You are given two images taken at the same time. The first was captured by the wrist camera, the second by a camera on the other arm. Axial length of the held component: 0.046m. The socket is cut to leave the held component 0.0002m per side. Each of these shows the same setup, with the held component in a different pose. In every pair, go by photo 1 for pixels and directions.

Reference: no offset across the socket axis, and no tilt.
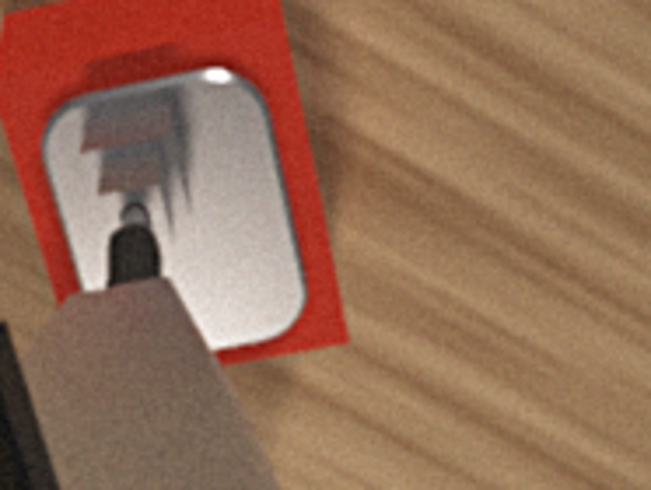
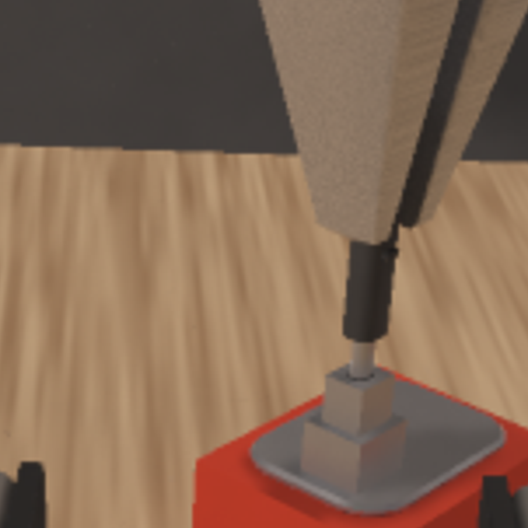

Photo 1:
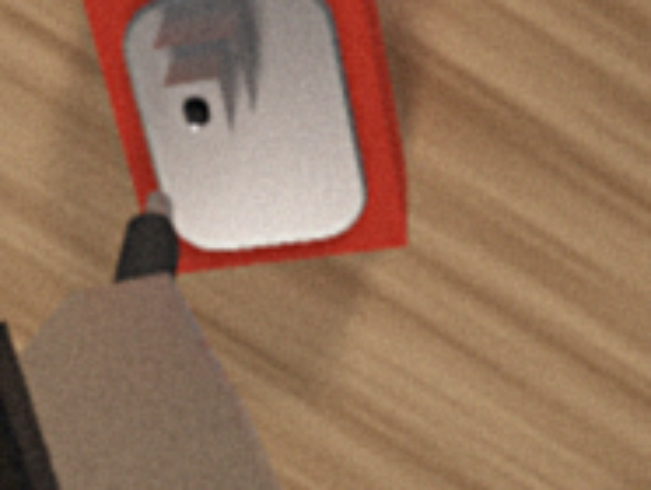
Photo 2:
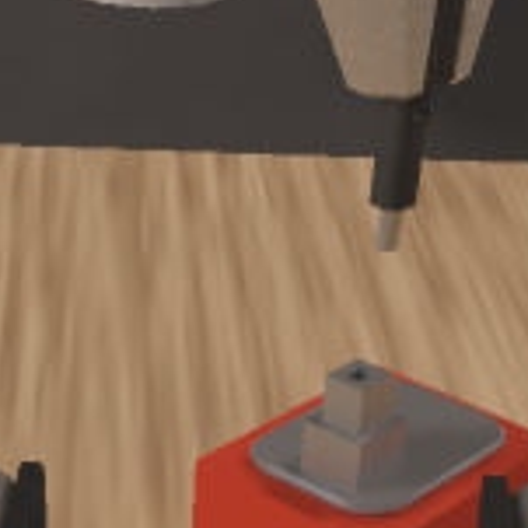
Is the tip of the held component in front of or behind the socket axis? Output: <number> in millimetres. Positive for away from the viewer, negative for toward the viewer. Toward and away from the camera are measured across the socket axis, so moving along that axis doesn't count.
+1.3
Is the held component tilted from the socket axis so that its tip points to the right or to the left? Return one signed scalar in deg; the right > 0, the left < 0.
-1
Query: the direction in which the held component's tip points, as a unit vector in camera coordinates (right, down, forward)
[0.17, -0.52, 0.84]
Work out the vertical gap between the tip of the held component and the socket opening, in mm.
22.9 mm

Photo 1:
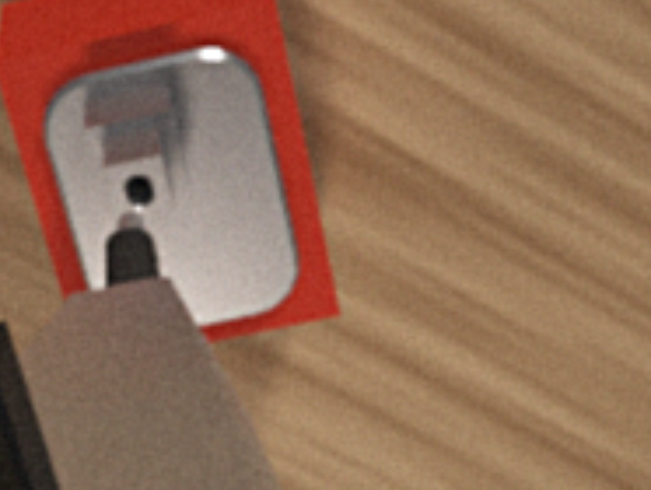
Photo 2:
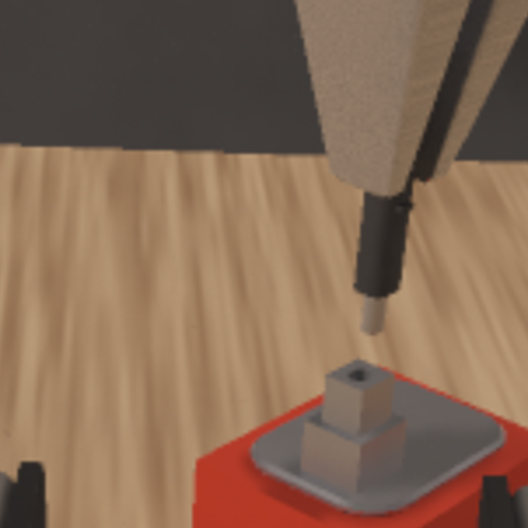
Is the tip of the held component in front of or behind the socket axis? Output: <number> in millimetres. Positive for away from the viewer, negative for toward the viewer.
+0.3
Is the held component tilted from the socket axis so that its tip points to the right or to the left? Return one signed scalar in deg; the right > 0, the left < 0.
+1
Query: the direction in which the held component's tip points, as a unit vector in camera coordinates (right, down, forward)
[0.03, -0.44, 0.90]
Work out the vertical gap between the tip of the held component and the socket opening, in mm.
8.5 mm

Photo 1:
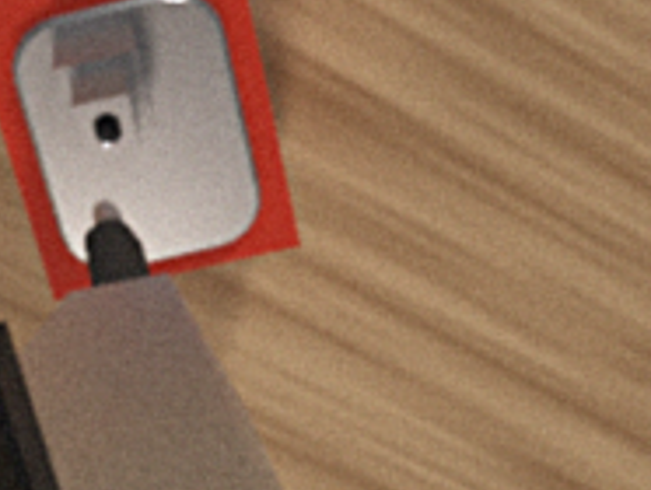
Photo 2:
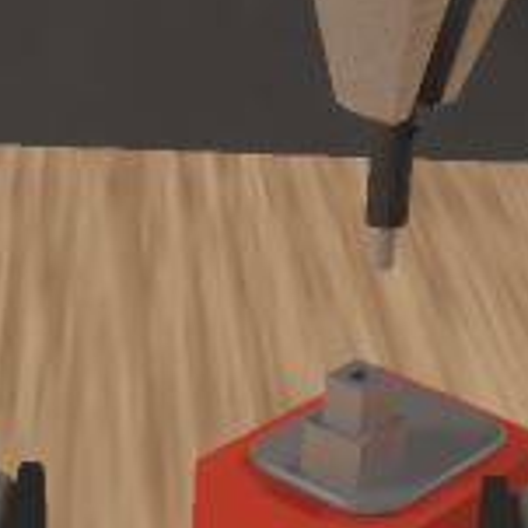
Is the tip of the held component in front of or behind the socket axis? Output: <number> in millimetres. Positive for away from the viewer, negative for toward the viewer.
+1.7
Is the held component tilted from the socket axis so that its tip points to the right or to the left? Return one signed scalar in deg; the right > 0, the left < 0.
-4
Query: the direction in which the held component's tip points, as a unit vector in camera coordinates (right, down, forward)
[-0.09, -0.48, 0.87]
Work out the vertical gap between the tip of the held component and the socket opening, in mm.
19.2 mm
